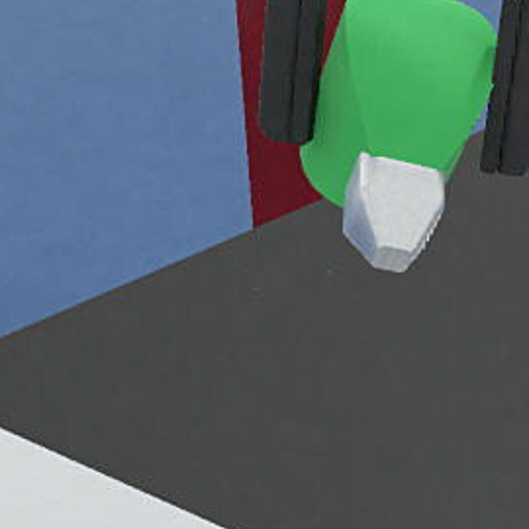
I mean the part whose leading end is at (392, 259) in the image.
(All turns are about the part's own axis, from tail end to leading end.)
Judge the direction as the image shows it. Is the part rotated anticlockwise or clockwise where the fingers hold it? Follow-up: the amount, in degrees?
clockwise, 16.8°
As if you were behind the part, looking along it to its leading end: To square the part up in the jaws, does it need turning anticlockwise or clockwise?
clockwise
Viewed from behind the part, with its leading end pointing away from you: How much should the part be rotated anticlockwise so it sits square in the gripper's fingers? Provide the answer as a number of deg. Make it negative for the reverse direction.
-16.8
